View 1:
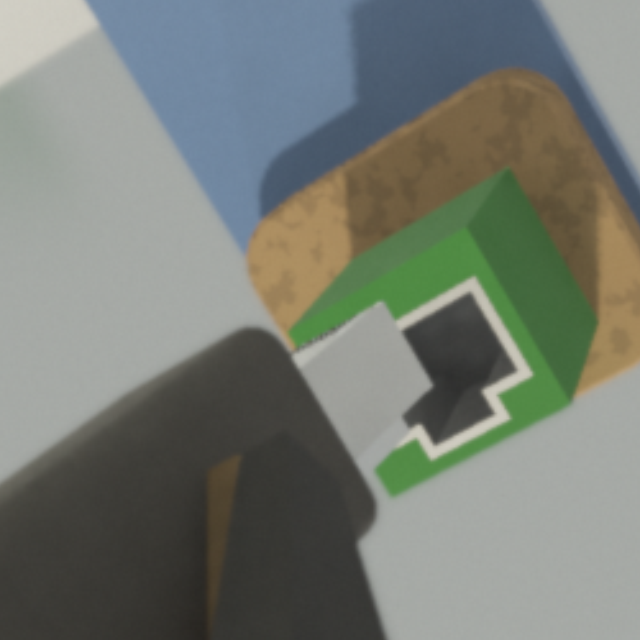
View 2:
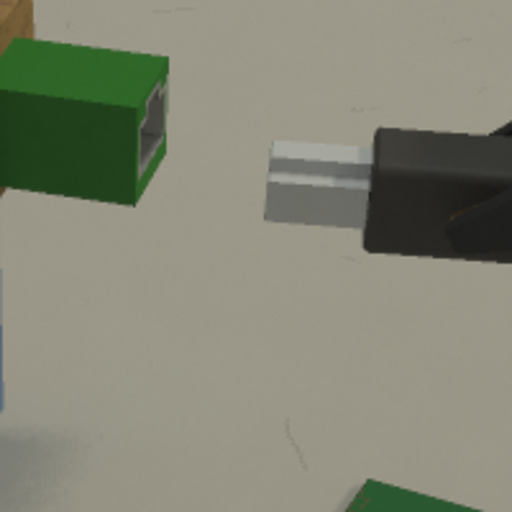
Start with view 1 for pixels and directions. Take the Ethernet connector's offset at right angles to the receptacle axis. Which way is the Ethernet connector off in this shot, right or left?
It's off to the left.
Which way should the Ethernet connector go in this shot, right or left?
It should go right.
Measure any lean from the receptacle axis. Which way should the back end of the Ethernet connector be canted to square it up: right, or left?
It should be canted right.
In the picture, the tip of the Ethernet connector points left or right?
right
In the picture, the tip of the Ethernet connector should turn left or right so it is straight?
left
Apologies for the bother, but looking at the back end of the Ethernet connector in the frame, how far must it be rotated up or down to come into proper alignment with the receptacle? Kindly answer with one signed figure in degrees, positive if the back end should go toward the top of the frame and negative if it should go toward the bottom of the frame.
+4°
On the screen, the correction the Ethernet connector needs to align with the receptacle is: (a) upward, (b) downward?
(b) downward
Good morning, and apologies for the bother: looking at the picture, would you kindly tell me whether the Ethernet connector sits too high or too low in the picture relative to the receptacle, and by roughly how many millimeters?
Too high, by 4.6 mm
